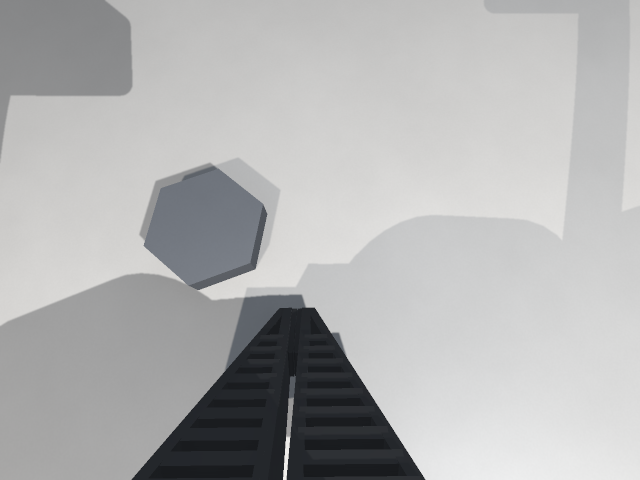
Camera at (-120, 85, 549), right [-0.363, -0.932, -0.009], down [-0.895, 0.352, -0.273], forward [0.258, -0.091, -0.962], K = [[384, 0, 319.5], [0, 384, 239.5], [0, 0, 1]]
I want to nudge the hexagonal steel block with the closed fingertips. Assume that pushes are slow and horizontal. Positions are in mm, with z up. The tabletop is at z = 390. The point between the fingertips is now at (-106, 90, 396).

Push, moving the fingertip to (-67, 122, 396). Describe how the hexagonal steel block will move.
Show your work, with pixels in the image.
The push goes from (297, 319) to (191, 257).
In the image, it goes mostly left.
The center of mass is at (208, 229).
The push's line passes below the center of mass.
Pushing left, below the center of mass, turns it clockwise.
Answer: It slides, and turns clockwise by about 25° (seen from above).
